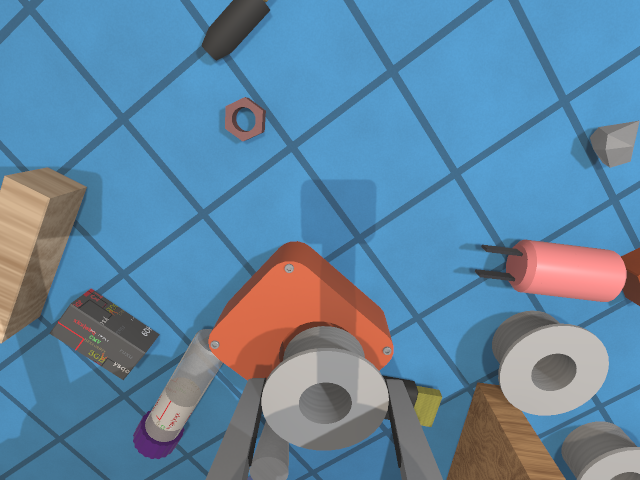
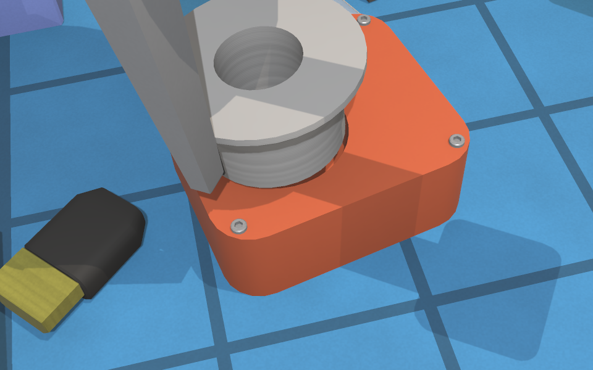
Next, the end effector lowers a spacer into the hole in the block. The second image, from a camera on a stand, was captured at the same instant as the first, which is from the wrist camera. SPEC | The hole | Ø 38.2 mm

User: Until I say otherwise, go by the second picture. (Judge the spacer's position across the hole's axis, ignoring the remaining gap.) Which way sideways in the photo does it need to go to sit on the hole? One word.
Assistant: right

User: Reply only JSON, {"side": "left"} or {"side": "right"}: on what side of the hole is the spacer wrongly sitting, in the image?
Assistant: {"side": "left"}

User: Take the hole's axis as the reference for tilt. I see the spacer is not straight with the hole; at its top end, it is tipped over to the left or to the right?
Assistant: It is tipped to the left.

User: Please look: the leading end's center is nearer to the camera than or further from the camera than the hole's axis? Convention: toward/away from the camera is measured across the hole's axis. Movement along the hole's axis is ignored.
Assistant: nearer

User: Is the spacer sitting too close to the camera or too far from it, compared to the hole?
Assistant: Too close
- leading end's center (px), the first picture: (324, 360)
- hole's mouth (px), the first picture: (319, 357)
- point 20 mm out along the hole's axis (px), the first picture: (318, 385)
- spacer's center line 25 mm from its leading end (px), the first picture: (325, 401)
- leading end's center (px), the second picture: (273, 129)
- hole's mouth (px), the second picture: (276, 131)
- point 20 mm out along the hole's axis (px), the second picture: (270, 77)
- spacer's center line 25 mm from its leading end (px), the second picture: (258, 60)
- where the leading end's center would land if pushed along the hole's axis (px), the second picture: (274, 137)
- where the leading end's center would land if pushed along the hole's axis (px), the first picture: (324, 356)
